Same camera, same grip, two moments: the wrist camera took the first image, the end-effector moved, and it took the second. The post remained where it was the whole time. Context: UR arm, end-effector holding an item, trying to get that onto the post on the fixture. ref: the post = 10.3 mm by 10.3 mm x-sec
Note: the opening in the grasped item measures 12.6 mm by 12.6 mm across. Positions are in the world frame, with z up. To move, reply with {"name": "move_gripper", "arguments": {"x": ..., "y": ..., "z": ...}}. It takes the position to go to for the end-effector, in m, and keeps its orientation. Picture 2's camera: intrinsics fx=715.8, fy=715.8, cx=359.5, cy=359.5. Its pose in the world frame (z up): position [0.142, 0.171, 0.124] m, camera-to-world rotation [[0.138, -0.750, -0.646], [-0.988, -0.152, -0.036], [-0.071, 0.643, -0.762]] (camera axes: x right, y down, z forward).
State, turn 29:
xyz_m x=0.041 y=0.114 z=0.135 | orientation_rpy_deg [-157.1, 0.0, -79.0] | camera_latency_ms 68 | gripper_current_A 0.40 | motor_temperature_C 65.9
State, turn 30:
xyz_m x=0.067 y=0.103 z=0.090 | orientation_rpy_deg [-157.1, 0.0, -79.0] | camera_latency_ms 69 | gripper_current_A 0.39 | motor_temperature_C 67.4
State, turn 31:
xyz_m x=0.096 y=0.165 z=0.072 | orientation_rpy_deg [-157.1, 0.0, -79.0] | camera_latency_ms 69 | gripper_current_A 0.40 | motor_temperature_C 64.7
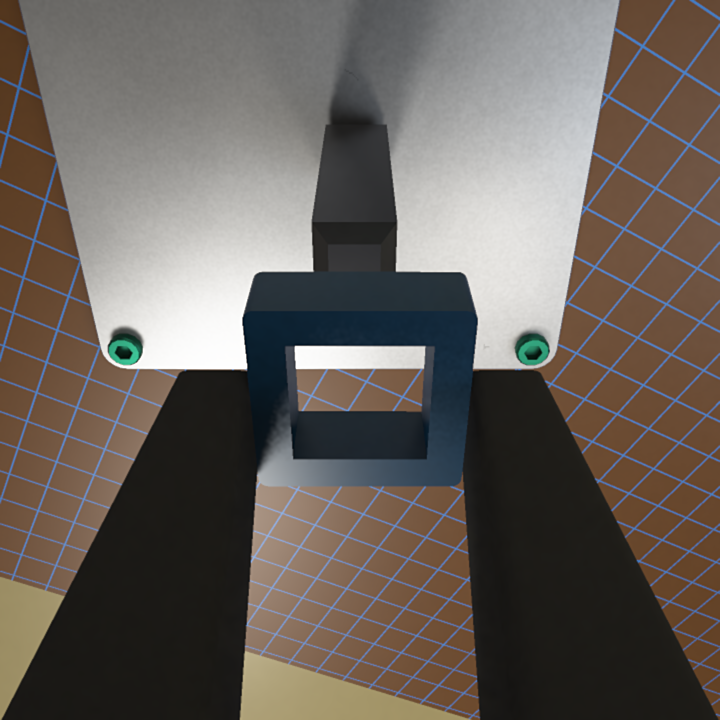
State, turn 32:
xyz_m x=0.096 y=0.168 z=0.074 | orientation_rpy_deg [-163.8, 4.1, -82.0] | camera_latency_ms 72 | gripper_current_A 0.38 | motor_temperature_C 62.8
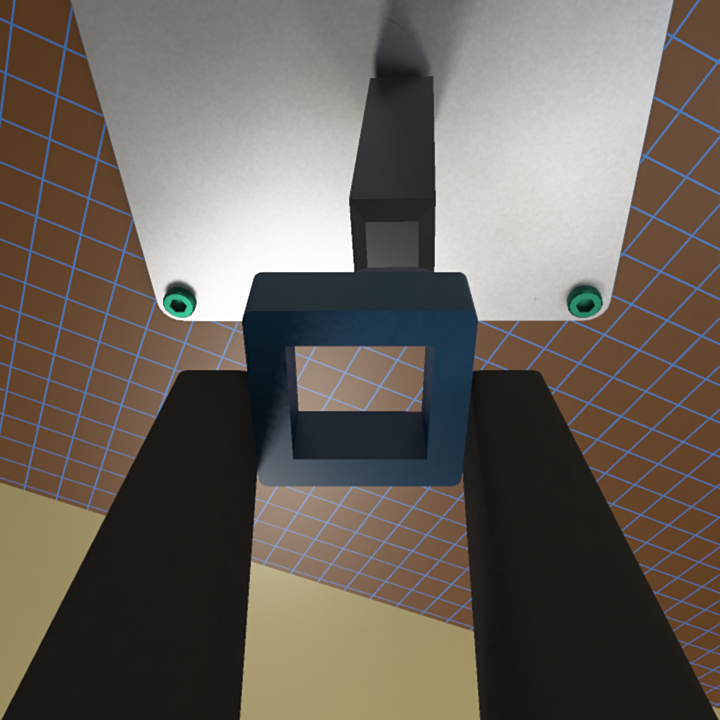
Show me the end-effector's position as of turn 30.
x=0.067 y=0.103 z=0.090
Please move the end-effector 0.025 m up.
{"name": "move_gripper", "arguments": {"x": 0.096, "y": 0.168, "z": 0.099}}
